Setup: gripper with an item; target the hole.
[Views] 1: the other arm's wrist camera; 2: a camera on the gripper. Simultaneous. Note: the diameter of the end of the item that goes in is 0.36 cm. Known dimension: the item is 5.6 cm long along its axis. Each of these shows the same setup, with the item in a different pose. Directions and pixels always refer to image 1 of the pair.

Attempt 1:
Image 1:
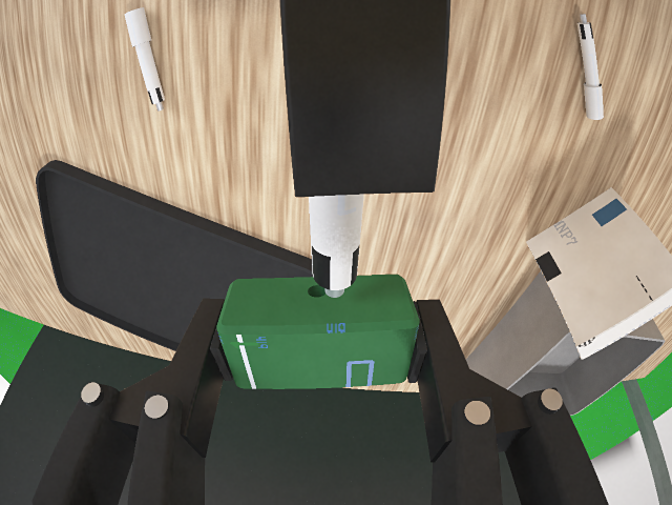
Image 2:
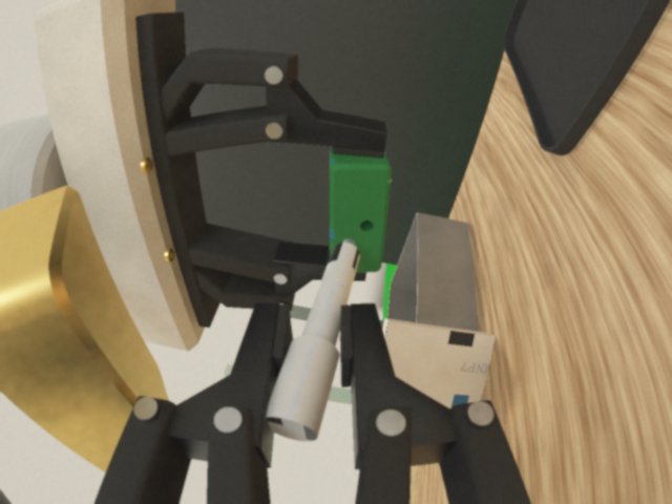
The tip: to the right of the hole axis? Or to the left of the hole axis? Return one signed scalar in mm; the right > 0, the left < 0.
3.3

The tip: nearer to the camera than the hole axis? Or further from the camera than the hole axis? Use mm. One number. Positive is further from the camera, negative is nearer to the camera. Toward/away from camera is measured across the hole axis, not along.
-5.1

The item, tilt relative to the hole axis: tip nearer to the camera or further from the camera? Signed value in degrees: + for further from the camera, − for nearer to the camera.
13.1
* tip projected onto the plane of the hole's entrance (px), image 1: x=334, y=307
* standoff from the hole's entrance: 4.1 mm

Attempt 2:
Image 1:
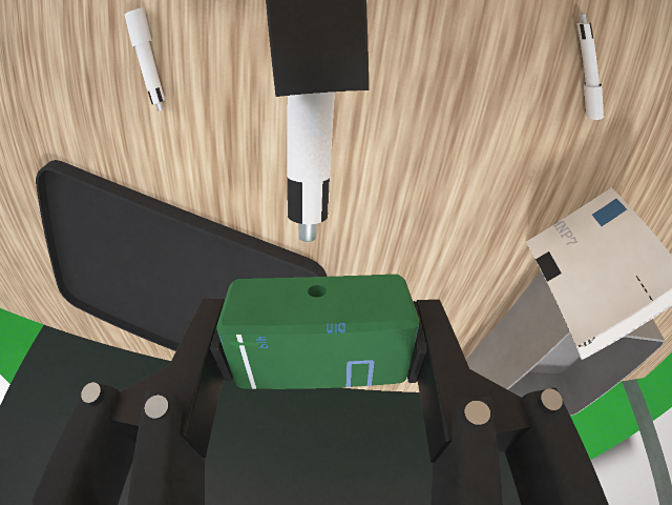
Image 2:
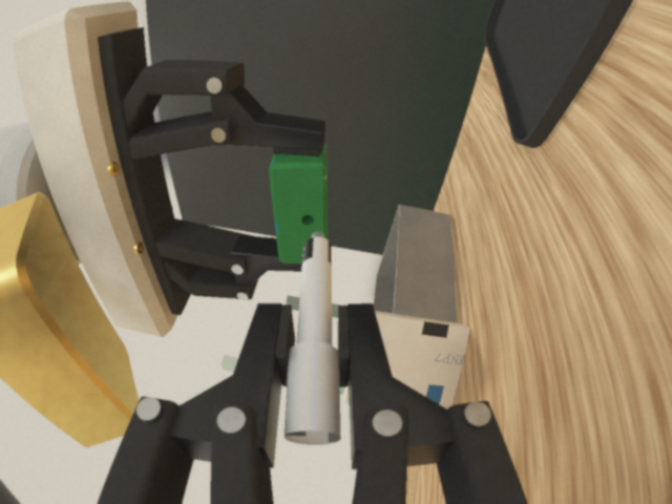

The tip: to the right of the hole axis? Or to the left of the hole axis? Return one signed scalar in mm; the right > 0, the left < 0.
-1.4

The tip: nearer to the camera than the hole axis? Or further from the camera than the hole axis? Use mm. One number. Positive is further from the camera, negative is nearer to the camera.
3.6

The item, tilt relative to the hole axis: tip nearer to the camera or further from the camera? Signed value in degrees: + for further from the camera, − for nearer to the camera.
0.0
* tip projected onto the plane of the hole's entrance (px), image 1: x=309, y=280
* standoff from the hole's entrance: 10.3 mm

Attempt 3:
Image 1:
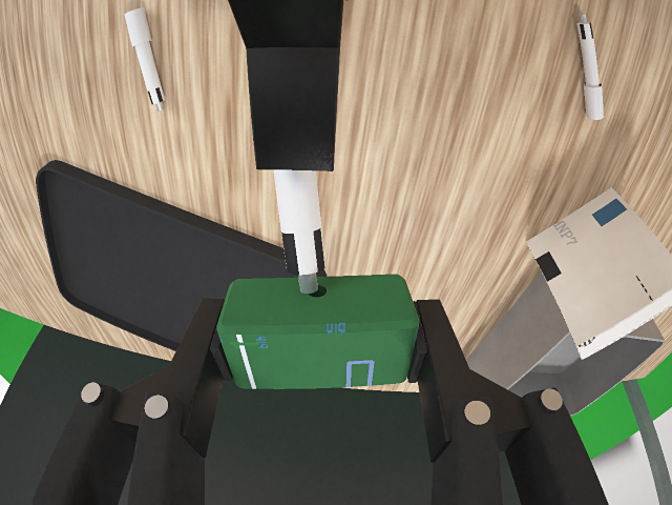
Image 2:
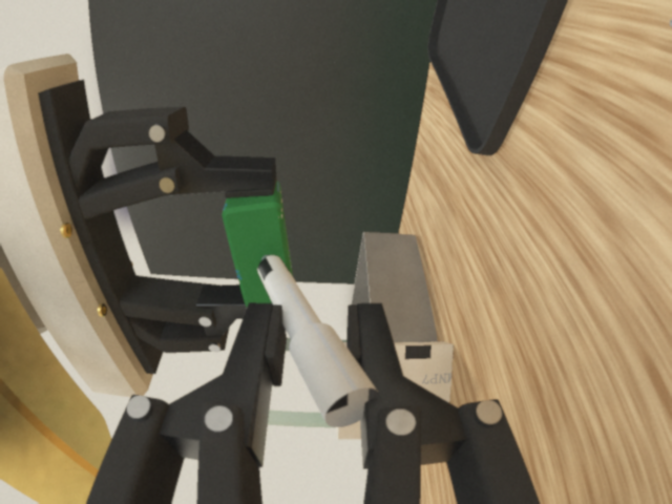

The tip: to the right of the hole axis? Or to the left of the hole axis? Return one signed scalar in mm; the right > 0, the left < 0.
-1.6

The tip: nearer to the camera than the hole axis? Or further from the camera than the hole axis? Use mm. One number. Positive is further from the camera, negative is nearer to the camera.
-0.4

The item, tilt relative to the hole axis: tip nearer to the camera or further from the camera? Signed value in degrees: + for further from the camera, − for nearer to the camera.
-15.5
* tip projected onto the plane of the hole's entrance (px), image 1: x=309, y=292
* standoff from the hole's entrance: 0.6 mm

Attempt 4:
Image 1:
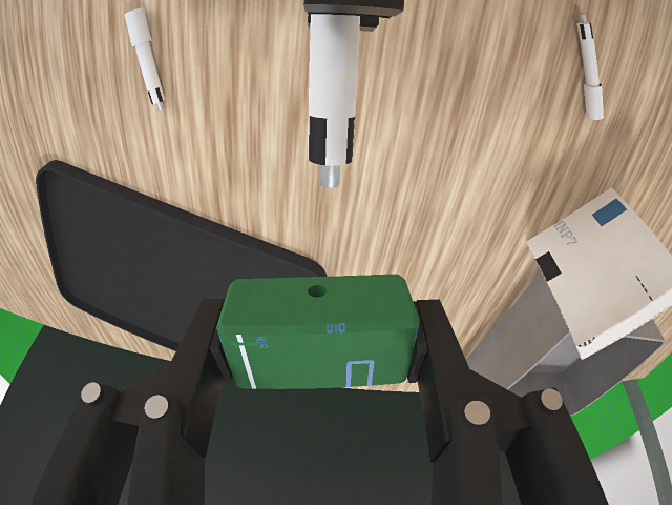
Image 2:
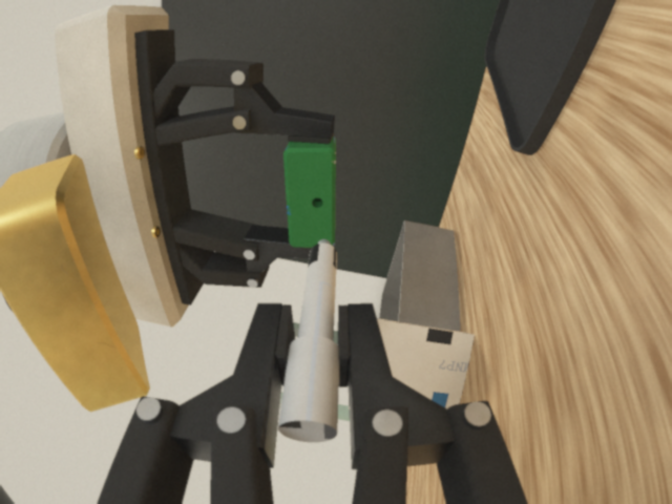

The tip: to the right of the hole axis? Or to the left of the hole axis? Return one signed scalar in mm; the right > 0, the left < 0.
2.9

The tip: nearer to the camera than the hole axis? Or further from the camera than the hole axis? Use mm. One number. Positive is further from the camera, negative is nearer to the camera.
3.2

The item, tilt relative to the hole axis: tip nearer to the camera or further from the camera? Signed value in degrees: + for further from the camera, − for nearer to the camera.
0.9
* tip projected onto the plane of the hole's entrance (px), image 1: x=331, y=281
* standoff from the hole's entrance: 21.1 mm
